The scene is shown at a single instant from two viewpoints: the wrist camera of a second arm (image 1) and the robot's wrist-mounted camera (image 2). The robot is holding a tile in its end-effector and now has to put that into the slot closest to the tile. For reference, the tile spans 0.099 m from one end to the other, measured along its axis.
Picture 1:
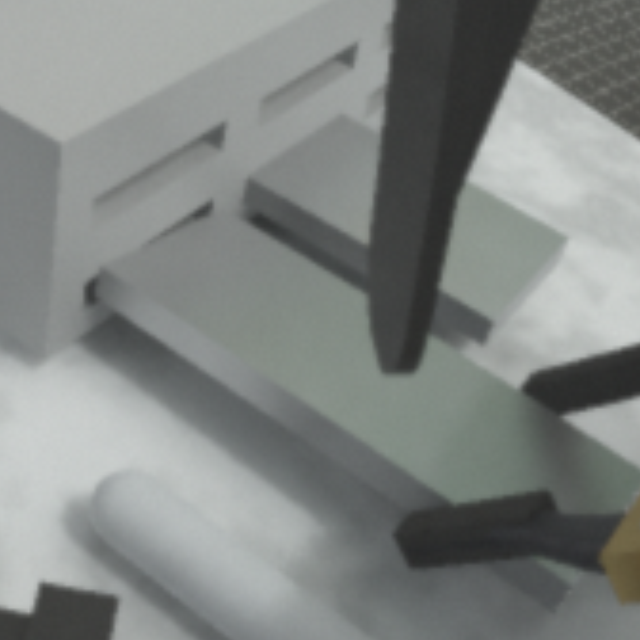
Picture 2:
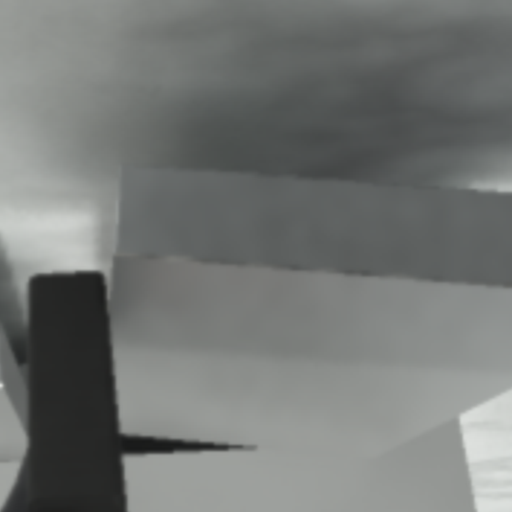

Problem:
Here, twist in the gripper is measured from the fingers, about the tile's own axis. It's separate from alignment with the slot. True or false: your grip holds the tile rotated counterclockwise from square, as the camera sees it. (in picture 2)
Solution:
False
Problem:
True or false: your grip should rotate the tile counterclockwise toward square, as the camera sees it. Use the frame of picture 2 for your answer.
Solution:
True
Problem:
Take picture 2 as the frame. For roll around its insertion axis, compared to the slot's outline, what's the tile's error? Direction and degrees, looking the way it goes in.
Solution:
Clockwise 8°
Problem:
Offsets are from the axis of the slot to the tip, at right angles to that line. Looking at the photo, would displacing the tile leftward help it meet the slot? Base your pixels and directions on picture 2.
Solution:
No
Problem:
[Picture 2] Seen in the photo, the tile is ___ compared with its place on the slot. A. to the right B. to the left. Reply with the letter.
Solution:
B
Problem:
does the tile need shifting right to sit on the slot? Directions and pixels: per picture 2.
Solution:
yes
